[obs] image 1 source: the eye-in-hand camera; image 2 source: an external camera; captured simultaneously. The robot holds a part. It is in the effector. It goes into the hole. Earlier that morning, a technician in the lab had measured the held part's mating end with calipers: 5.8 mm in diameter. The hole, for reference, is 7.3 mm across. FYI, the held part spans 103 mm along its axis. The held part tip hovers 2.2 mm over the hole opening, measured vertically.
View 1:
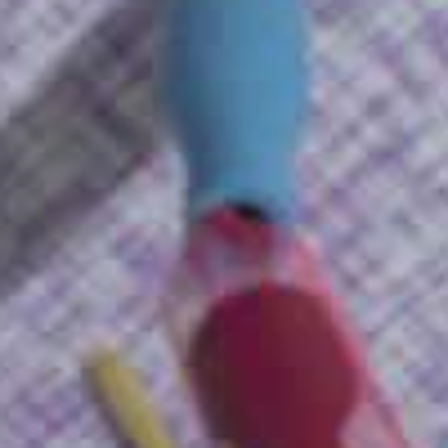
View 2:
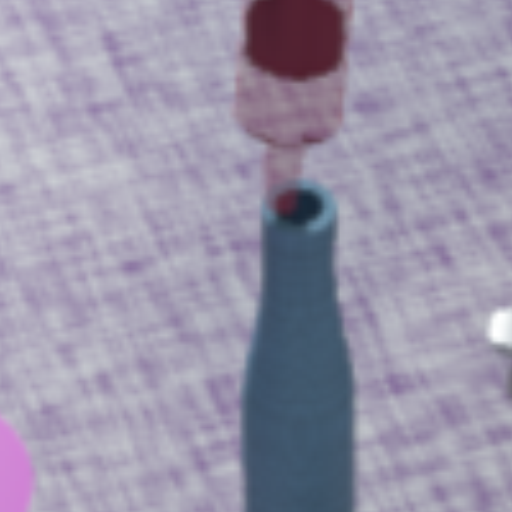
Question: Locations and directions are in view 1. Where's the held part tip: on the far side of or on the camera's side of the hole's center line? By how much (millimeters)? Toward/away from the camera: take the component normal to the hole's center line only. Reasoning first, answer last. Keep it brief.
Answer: View 1: tip at (214, 226), hole at (239, 235)
View 2: tip at (279, 202), hole at (299, 206)
Let g be the gap along the axis, d the offset away from view 1's camera, and s the offset to the right in view 1
s ≈ -2.4 mm
In view 1 it looks -0.9 mm out along the axis: 0.42 g + 0.91 d + 0.01 s = -0.9
In view 2 it looks 0.5 mm out along the axis: 0.7 g - 0.27 d + 0.66 s = 0.5
Solving: g = 2.2 mm, d = -2.0 mm
=> Camera's side, 2.0 mm

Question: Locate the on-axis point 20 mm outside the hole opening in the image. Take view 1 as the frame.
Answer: (241, 331)

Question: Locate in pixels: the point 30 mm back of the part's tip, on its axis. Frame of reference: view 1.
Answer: (276, 378)

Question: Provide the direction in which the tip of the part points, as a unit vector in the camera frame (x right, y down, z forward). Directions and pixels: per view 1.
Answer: [-0.25, -0.57, 0.79]

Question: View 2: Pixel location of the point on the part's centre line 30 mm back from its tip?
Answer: (295, 28)

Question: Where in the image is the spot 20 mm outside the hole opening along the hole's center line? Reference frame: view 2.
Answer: (299, 105)

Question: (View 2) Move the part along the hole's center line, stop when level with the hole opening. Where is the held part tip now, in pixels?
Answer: (279, 213)

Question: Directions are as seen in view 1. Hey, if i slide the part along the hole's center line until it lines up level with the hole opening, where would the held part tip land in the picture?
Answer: (214, 217)

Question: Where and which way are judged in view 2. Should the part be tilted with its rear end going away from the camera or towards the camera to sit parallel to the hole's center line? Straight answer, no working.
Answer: Towards

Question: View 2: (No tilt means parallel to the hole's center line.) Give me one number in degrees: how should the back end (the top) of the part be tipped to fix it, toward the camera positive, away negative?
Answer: +9°
